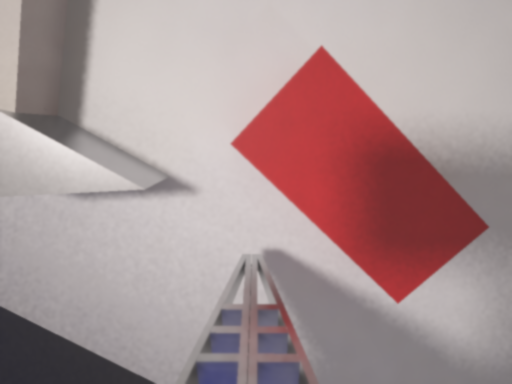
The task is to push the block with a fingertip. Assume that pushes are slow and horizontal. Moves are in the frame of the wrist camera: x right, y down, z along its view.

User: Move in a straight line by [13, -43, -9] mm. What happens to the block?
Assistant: It slides, and turns clockwise by about 30° (seen from above).
